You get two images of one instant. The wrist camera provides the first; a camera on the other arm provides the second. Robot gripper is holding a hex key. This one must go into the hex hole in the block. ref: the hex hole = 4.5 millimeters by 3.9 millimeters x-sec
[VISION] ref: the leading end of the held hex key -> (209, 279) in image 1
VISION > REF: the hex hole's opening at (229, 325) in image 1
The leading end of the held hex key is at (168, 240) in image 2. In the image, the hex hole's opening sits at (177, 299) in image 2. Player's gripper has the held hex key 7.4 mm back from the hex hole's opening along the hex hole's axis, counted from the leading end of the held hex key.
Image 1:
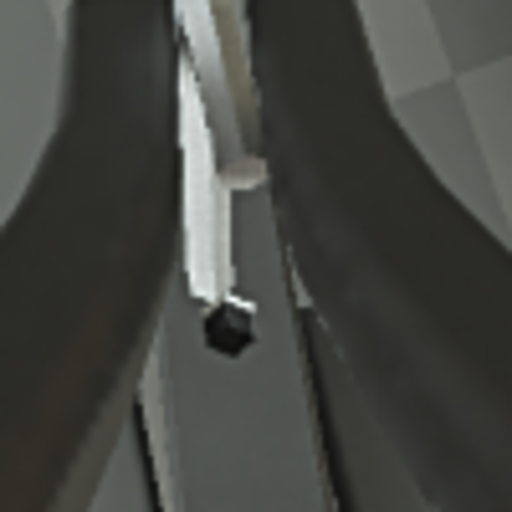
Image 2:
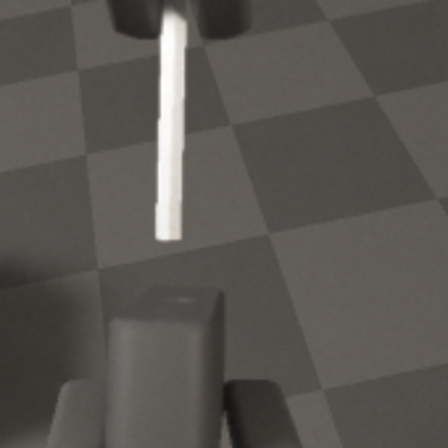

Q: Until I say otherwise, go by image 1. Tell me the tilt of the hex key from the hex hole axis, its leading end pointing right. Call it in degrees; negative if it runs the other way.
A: -0.7
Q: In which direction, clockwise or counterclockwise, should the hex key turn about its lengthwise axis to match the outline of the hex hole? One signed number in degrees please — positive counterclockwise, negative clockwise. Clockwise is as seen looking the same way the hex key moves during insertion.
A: -4.1
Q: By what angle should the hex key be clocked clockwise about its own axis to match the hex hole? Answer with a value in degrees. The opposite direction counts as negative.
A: 4.1
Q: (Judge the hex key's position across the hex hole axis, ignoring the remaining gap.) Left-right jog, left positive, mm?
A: -1.4 mm
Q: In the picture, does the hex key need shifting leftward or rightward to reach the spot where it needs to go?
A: It needs shifting rightward.
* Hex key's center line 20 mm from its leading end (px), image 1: (204, 132)
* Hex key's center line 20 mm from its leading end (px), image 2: (172, 90)
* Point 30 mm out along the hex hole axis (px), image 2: (181, 72)
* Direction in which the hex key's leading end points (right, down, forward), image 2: [-0.03, 0.98, -0.19]
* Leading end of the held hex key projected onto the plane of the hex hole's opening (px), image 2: (167, 299)
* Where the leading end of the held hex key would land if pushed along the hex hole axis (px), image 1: (212, 328)
